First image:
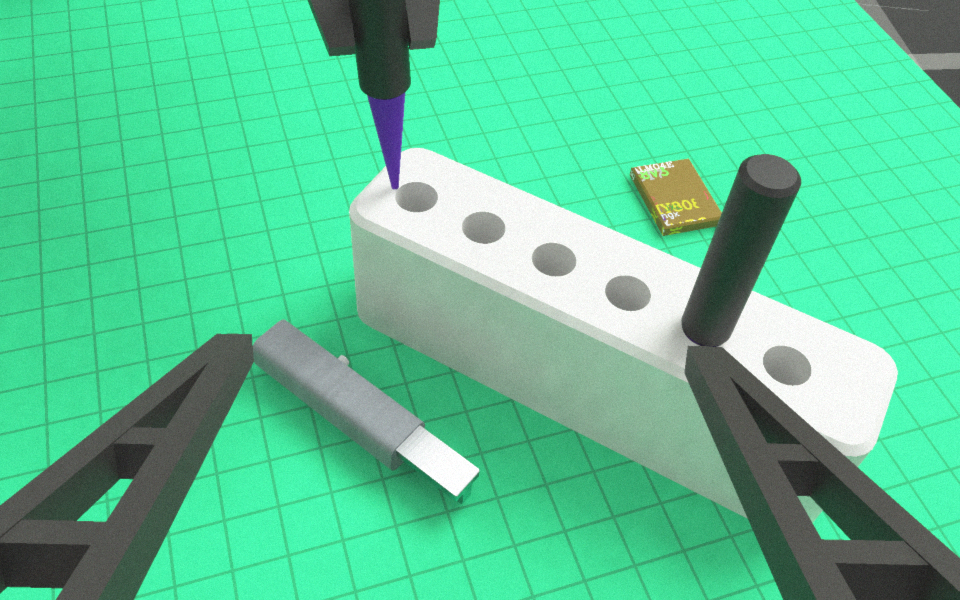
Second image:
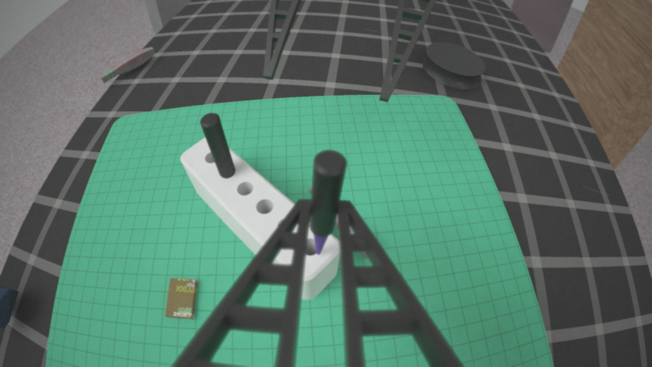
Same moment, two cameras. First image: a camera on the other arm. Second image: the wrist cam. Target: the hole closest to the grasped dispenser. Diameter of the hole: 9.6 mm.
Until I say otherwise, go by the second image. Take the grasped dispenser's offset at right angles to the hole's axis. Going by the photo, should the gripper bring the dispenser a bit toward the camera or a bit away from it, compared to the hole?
A bit away from the camera, 4 mm.
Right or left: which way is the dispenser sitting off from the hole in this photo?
right
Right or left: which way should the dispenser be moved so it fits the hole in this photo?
left
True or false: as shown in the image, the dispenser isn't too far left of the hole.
True
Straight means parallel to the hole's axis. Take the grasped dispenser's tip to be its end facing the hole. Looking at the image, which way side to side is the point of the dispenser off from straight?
Left
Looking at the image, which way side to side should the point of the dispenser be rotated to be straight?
Right
